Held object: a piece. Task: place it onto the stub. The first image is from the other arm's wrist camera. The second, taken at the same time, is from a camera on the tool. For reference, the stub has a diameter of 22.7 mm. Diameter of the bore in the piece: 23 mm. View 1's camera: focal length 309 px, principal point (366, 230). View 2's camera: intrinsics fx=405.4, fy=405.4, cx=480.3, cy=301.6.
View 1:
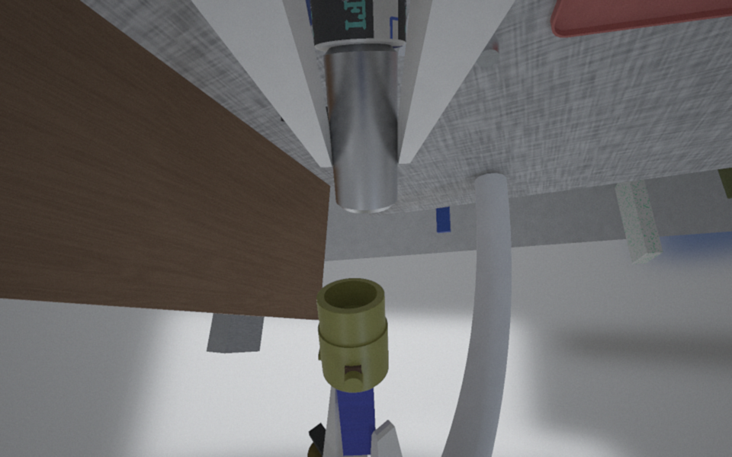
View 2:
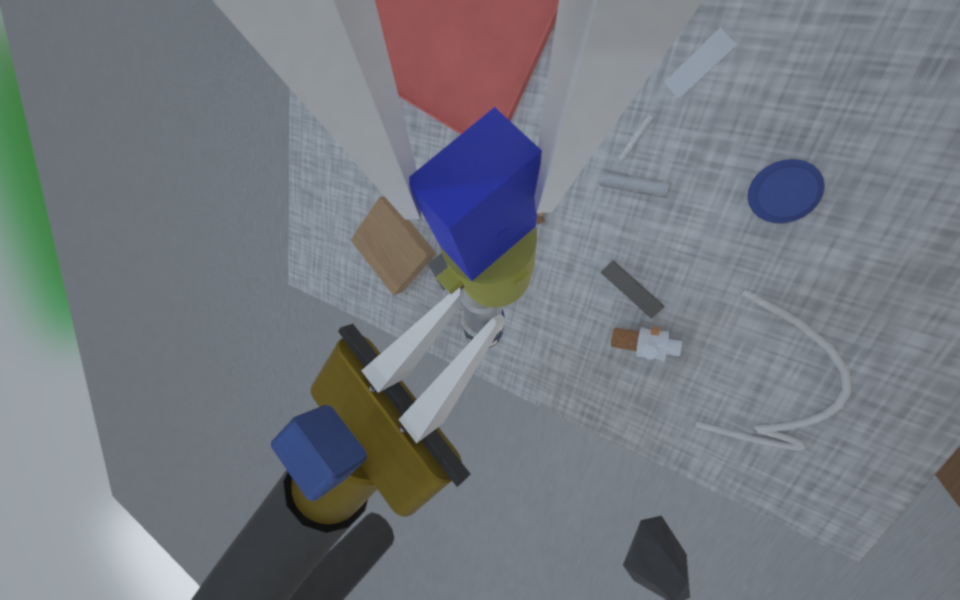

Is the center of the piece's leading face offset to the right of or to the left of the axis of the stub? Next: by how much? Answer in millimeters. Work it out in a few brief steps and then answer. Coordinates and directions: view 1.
Leading end at (350, 293), stub at (366, 204)
Gap along the axis ≈ 41.1 mm
Pushed straight on, it lands at (343, 203)
Its miss has a component of 22.9 px left
Scale that way ≈ 2.68 px/mm
Offset = 22.9 / 2.68 = 8.5 mm
Answer: 8.5 mm left

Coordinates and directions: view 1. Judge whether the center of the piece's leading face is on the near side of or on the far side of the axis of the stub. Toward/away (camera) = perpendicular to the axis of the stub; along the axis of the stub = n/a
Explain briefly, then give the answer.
View 1: leading end at (350, 293), stub at (366, 204)
View 2: leading end at (495, 272), stub at (481, 291)
Let g be the gap along the axis, d the offset away from view 1's camera, and s the offset to the right in view 1
s ≈ -8.5 mm
In view 1 it looks 38.2 mm out along the axis: 0.94 g - 0.34 d - 0.01 s = 38.2
In view 2 it looks 6.2 mm across the axis (right is positive): 0.82 d - 0.58 s = 6.2
Solving: g = 41.1 mm, d = 1.5 mm
Answer: Far side

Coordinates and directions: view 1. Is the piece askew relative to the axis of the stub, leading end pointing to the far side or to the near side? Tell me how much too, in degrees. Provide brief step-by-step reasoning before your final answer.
Leading end at (350, 293)
50 mm back along its center line: (357, 384)
If it were straight, that would be at (356, 375)
The difference has a component of 9.0 px to the near side
At about 1.75 px/mm, that's 9.0 / 1.75 = 5.1 mm
Its tail end leans asin(5.1 / 50) = 6° that way, so its leading end points to the far side
Answer: 6° to the far side

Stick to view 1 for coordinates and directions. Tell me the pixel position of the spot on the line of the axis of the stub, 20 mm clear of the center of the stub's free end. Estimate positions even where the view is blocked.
(368, 251)

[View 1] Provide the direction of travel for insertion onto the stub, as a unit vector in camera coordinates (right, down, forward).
[-0.04, -0.91, -0.42]

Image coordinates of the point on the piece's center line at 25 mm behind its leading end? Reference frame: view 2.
(490, 251)

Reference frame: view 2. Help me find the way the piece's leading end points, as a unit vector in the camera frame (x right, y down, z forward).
[0.10, 0.23, 0.97]

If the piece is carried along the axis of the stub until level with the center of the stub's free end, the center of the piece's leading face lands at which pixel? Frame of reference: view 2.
(494, 302)

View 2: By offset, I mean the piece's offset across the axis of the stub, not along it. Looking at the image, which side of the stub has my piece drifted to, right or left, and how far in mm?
Right, 6.5 mm
